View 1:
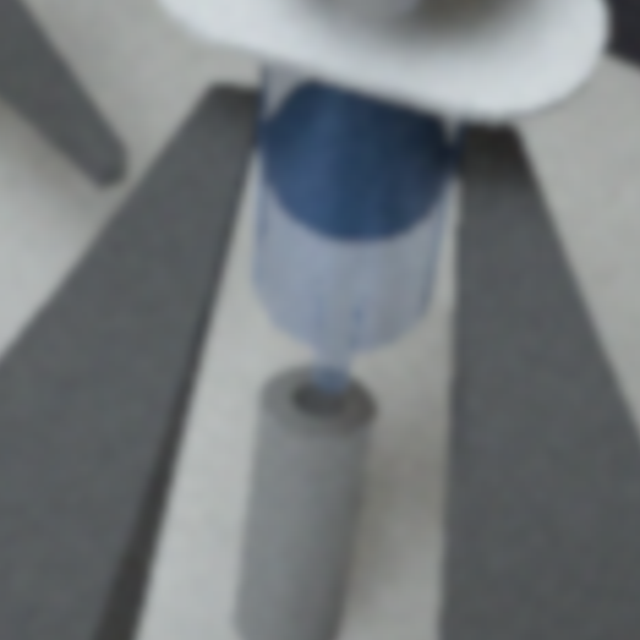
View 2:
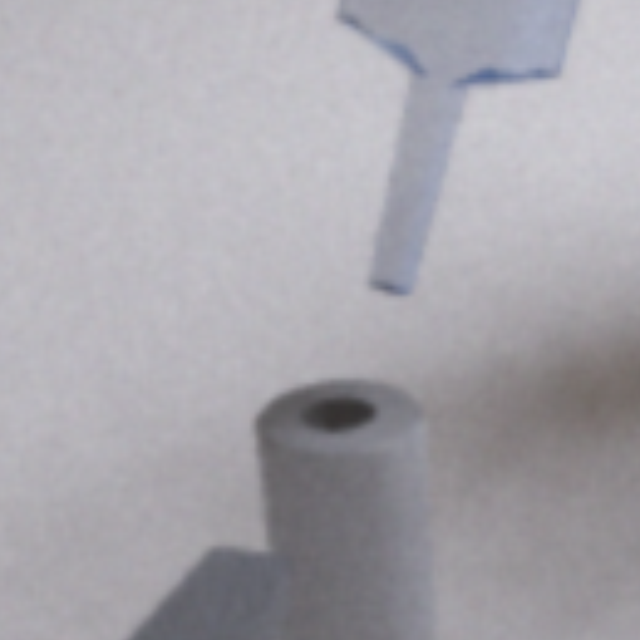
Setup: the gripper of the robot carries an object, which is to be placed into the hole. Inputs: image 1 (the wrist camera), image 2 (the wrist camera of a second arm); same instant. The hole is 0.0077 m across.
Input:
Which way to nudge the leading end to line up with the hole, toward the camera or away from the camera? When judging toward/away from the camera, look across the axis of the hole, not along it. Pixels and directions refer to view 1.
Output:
away

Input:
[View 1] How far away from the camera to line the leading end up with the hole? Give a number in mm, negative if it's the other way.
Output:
8.0

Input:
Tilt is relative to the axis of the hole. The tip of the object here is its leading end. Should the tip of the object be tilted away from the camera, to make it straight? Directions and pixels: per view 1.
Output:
No

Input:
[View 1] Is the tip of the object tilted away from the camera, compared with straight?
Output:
Yes
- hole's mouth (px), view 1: [318, 400]
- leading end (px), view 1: [331, 377]
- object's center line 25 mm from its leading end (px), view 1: [344, 268]
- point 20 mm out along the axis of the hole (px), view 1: [335, 281]
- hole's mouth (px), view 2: [338, 414]
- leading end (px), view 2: [389, 289]
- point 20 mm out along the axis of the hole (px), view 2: [321, 221]
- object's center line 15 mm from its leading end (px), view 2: [426, 137]
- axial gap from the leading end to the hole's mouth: 10.3 mm
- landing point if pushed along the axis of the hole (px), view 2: [396, 385]
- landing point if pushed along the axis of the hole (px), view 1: [322, 439]

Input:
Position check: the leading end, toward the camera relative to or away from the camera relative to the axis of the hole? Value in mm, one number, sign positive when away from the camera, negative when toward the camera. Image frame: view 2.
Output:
5.6

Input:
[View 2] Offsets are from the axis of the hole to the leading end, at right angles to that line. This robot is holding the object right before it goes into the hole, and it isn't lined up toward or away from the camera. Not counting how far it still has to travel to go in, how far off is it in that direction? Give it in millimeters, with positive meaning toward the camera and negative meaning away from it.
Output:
-5.6 mm

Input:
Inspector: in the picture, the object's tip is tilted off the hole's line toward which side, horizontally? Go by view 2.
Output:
Left

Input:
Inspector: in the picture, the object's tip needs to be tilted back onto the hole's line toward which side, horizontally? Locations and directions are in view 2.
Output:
Right
